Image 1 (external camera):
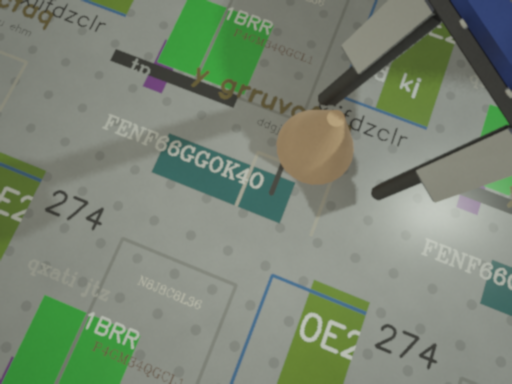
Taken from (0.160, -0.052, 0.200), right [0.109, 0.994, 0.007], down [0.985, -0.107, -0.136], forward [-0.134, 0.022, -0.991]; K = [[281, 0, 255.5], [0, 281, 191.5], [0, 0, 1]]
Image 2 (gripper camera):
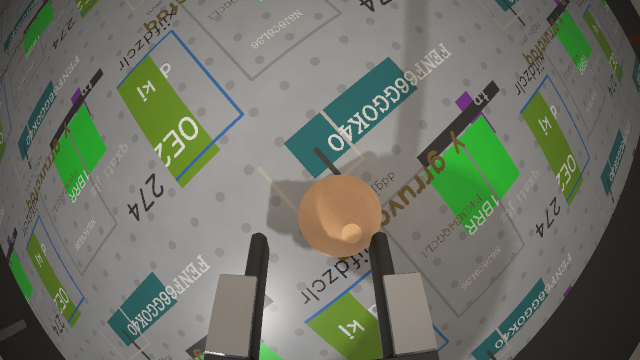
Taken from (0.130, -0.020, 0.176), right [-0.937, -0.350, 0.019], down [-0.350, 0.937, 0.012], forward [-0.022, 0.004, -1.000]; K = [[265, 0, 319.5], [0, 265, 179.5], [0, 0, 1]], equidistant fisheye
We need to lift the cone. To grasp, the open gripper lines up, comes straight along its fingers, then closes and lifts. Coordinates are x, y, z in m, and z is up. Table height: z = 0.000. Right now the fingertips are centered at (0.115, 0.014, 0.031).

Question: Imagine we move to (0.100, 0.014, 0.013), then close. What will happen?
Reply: It slips out of the fingers as they lift.

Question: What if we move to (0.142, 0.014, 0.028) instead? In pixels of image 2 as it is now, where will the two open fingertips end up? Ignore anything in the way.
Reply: (226, 222) and (323, 224)

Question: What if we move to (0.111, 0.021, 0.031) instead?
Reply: (269, 255) and (369, 254)
